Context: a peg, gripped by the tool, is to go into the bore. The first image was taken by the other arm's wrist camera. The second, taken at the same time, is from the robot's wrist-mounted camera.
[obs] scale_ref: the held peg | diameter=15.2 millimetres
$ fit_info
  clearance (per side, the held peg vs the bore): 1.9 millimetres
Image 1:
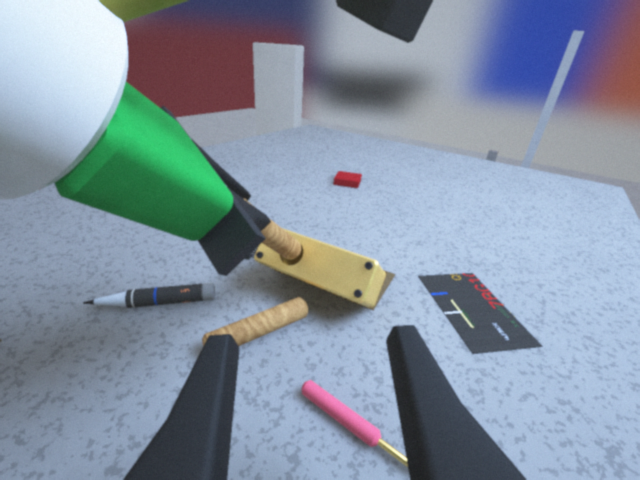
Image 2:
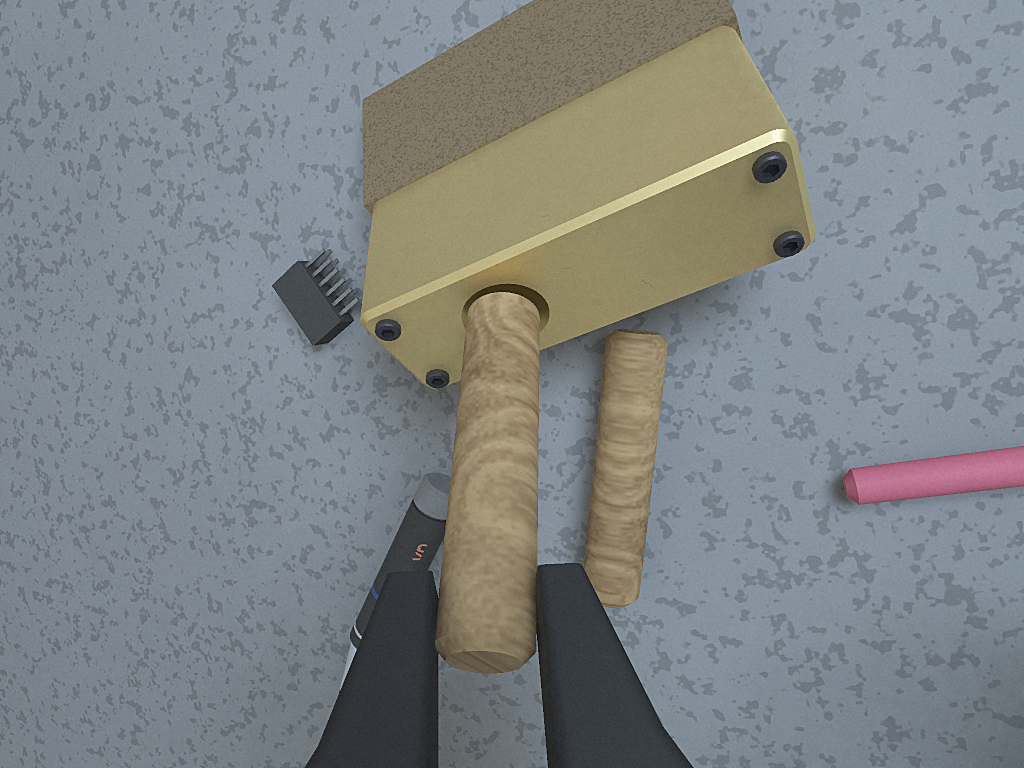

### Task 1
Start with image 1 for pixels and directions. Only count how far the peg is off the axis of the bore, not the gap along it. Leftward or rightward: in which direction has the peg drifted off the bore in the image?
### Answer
Rightward
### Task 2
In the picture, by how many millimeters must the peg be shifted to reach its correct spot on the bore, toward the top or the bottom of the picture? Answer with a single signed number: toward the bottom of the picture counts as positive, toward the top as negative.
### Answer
+2 mm
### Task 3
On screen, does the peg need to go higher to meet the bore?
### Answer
No
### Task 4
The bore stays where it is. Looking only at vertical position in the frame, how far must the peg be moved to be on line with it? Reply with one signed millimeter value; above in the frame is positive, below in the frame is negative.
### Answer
-2 mm
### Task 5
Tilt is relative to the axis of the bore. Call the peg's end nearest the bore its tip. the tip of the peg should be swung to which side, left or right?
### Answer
left
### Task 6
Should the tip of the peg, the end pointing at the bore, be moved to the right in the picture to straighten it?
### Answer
No
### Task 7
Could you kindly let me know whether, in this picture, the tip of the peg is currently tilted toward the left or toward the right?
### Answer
The tip is tilted toward the right.
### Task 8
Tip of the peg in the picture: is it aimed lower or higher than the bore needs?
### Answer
lower
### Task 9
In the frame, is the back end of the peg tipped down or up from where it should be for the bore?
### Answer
up
